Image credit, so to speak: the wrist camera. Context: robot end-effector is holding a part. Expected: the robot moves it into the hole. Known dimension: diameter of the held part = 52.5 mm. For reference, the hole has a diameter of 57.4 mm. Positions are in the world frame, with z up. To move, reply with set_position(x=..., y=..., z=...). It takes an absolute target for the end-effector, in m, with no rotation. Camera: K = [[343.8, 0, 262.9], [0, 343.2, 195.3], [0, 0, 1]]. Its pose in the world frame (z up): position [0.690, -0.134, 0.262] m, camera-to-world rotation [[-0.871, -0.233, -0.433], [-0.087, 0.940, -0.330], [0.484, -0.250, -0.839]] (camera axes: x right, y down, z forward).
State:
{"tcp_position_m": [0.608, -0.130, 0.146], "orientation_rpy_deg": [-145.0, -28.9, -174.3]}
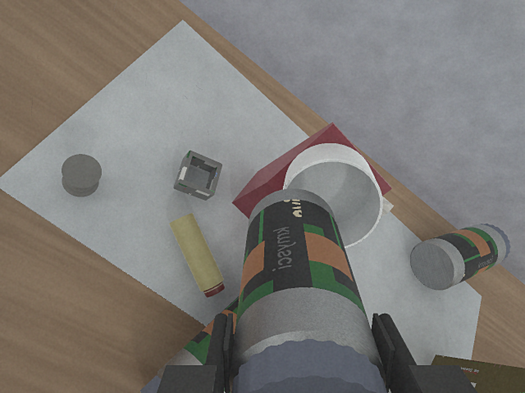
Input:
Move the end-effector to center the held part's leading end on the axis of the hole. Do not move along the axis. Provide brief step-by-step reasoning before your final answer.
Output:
Now at [0.608, -0.130, 0.146]
Move by [-0.014, -0.009, 0.019]
x: 0.608 - 0.014 = 0.594
y: -0.130 - 0.009 = -0.139
z: 0.146 + 0.019 = 0.165
Final answer: set_position(x=0.594, y=-0.139, z=0.165)
